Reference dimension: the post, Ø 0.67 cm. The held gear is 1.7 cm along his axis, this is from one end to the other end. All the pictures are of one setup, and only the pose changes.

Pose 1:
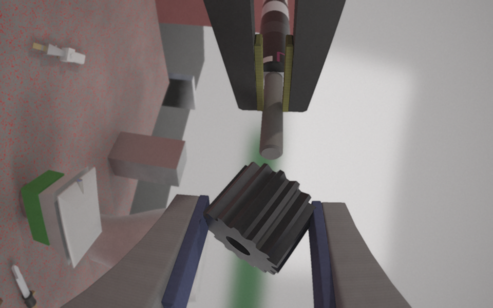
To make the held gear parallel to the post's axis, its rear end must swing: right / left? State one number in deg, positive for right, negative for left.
31
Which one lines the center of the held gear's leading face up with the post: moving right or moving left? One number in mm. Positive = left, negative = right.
2.2

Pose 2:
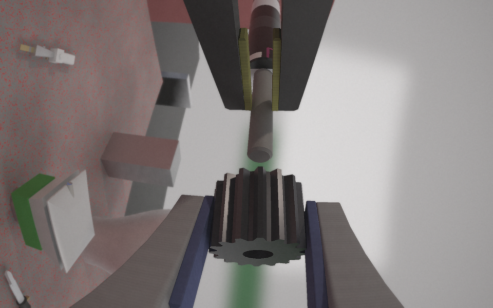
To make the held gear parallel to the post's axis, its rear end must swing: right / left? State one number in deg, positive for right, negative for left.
-2
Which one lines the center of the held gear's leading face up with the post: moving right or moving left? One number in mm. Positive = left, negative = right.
0.2

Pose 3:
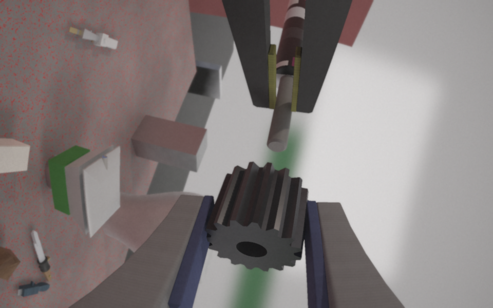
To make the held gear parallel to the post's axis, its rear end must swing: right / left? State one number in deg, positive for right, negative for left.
2

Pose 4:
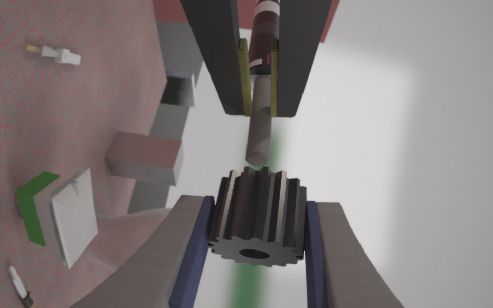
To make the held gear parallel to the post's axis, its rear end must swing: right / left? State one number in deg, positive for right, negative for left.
3
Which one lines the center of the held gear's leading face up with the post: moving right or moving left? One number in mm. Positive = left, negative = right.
2.1

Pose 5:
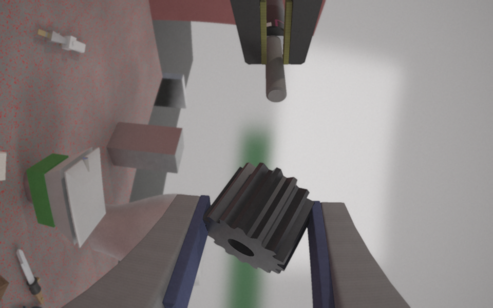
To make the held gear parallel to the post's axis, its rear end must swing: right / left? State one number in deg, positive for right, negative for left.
28
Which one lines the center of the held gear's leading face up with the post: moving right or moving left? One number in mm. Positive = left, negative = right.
-1.5

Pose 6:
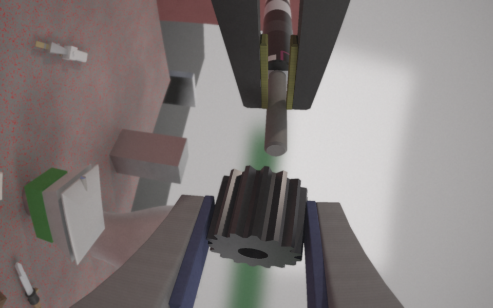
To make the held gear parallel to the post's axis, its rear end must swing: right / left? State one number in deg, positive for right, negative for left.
5
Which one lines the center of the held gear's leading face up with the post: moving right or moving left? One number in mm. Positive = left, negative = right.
-2.6

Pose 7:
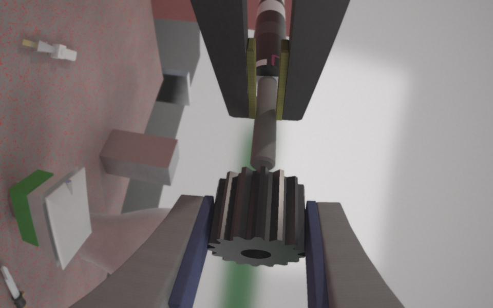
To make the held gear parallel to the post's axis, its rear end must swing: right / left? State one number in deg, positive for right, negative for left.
0
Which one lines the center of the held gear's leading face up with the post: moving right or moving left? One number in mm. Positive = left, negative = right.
0.1

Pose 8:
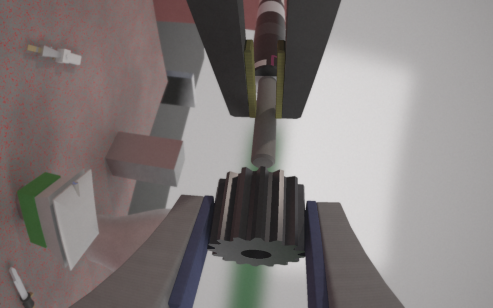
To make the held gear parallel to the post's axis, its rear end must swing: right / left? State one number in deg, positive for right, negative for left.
0
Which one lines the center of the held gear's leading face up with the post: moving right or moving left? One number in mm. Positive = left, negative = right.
0.0
